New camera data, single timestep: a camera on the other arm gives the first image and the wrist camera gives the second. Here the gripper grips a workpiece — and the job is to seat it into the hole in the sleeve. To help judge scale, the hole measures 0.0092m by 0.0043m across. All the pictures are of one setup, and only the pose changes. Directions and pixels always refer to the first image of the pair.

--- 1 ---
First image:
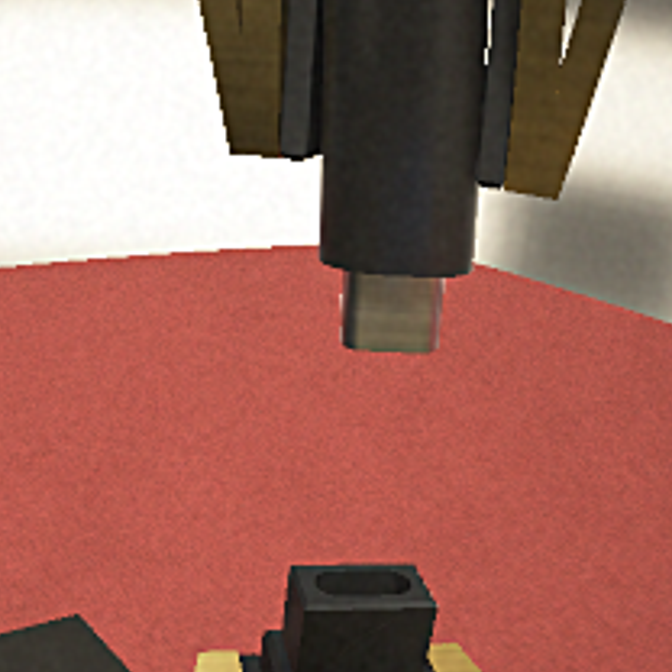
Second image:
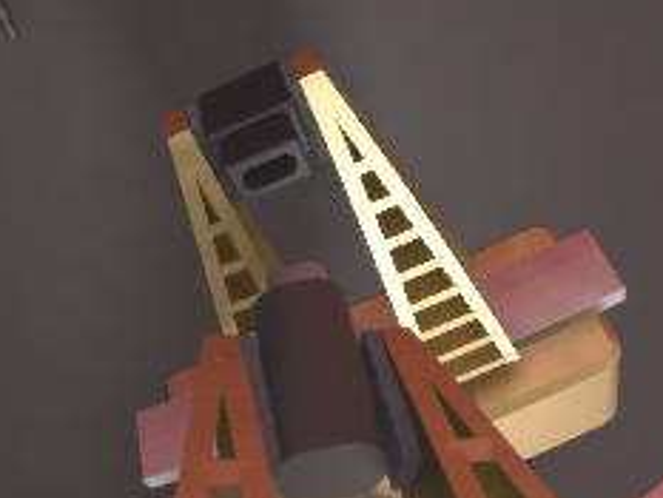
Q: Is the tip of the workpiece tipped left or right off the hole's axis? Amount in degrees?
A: Right, 2.3°
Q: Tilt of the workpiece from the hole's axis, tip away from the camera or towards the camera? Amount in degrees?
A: Away, 1.9°

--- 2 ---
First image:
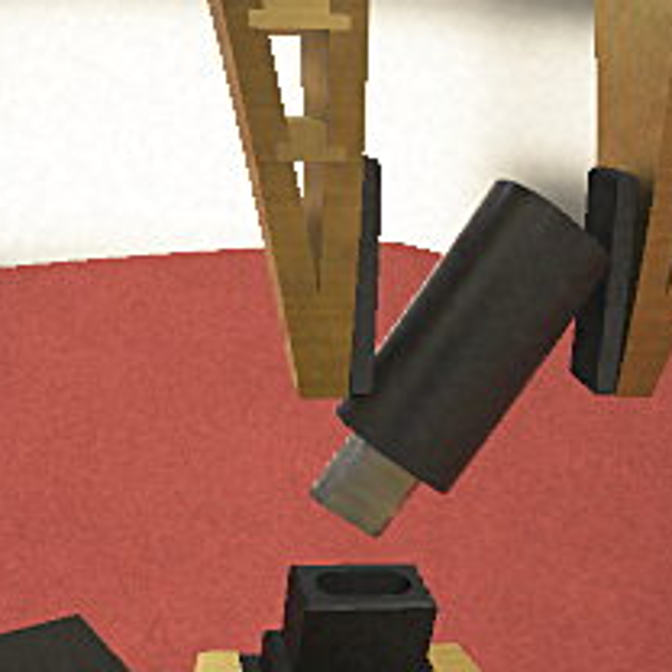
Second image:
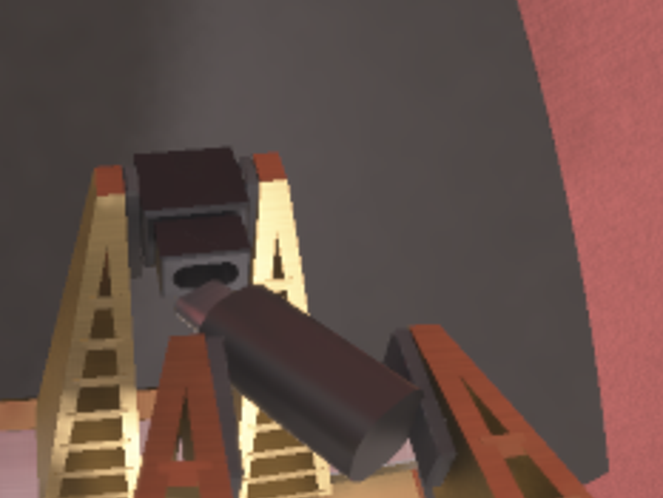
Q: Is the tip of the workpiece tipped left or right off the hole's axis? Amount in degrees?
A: Left, 28.7°
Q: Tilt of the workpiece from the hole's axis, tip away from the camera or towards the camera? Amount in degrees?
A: Towards, 14.5°

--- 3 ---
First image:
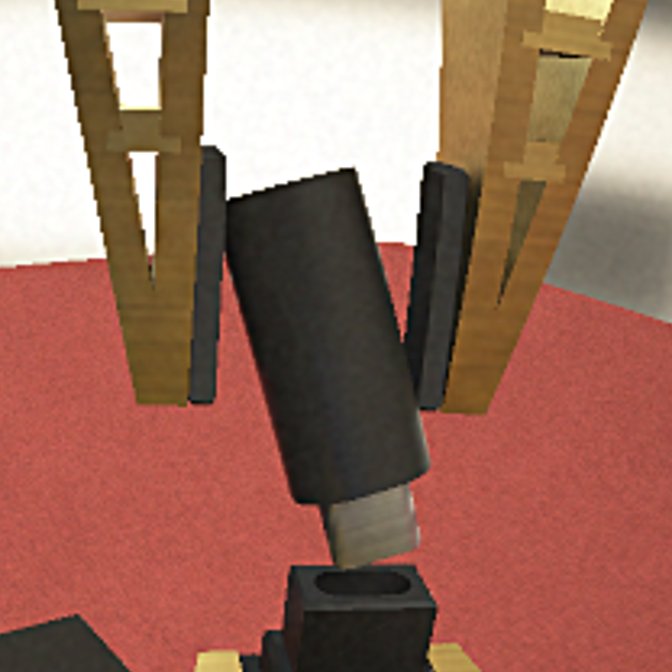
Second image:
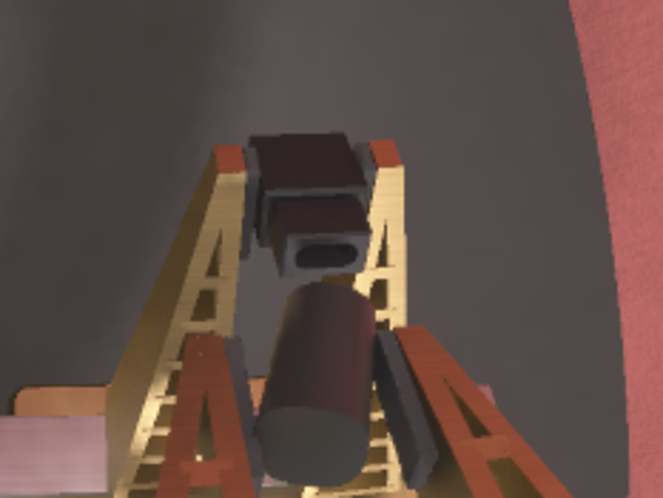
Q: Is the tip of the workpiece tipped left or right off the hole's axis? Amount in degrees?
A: Right, 20.7°
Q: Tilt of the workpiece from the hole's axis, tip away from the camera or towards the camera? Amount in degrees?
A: Towards, 5.5°

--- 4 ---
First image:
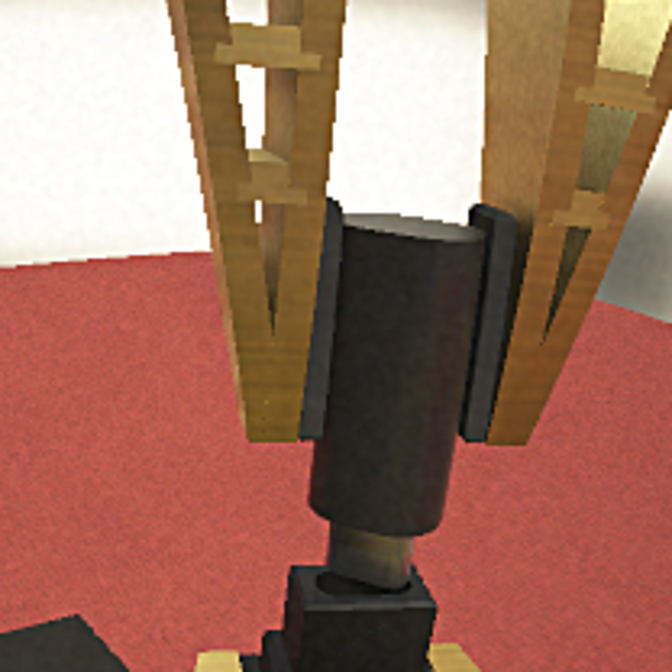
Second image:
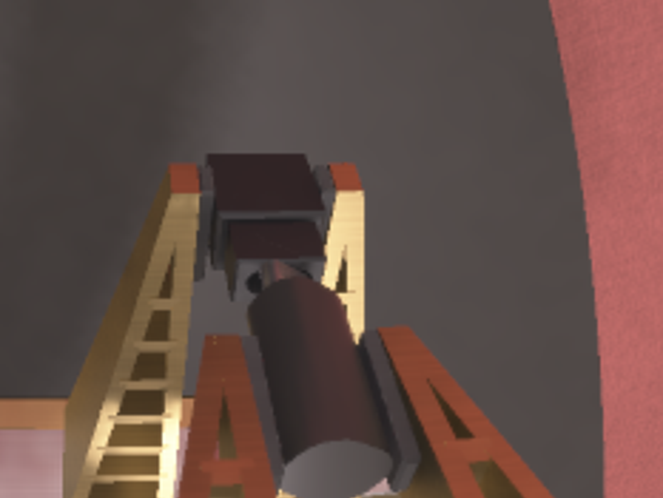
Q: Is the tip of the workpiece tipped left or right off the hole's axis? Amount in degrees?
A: Right, 0.1°
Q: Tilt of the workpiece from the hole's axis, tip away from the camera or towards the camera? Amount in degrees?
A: Away, 0.1°

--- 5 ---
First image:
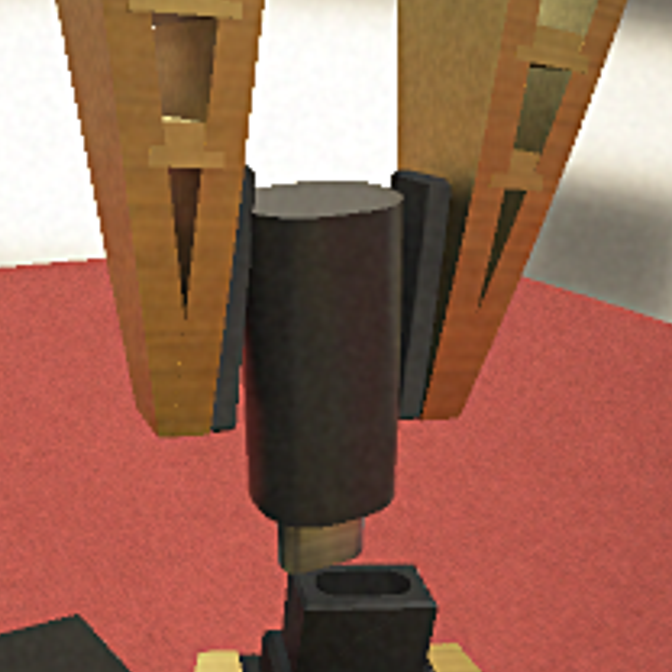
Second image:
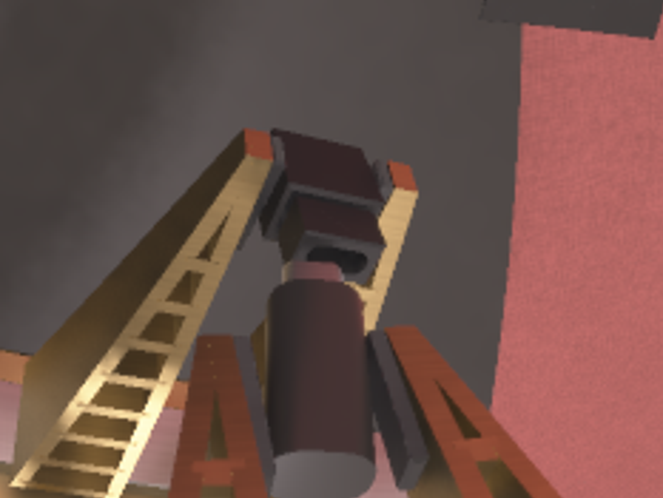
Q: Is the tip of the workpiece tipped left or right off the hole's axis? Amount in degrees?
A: Right, 5.3°
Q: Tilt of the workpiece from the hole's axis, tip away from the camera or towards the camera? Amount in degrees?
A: Away, 7.0°
